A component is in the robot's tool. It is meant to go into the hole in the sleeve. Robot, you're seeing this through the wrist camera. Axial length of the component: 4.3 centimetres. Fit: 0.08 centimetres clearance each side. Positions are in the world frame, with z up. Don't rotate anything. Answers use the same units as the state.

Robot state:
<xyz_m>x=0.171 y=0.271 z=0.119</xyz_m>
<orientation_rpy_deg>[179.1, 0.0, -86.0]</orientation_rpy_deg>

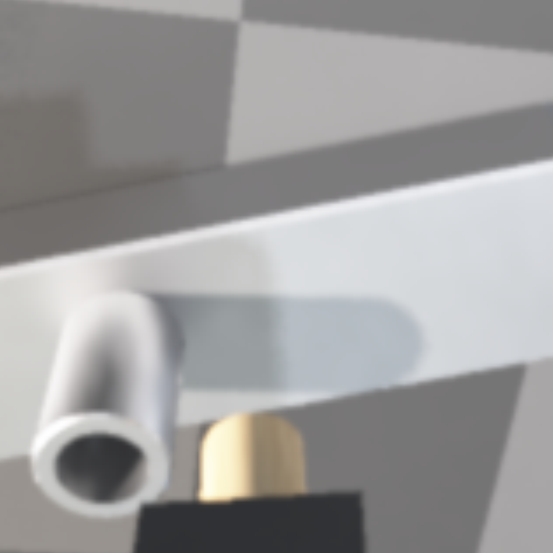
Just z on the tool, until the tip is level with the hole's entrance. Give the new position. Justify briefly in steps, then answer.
Now at x=0.171 y=0.271 z=0.119
Move by x=0.000 y=0.000 z=-0.019
x: 0.171 + 0.000 = 0.171
y: 0.271 + 0.000 = 0.271
z: 0.119 - 0.019 = 0.100
So: x=0.171 y=0.271 z=0.100

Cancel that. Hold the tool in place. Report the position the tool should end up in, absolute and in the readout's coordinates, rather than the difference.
x=0.171 y=0.271 z=0.119
